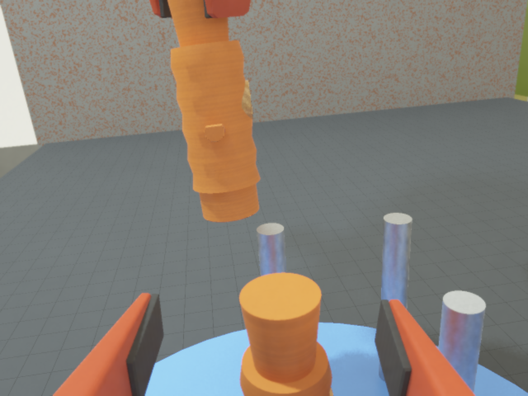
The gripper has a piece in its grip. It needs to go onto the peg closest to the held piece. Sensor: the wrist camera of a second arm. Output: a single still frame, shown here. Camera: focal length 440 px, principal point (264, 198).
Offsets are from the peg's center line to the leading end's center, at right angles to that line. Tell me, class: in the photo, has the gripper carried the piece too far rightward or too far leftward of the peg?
It has carried it too far leftward.
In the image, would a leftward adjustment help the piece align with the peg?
No
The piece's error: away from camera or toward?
Away from the camera.
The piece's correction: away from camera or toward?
Toward the camera.
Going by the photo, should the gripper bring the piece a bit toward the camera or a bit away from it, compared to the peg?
A bit toward the camera, 6.8 mm.
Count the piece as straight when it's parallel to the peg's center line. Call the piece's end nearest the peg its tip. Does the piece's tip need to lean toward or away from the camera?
It needs to lean away from the camera.
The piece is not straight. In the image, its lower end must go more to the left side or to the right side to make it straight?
left
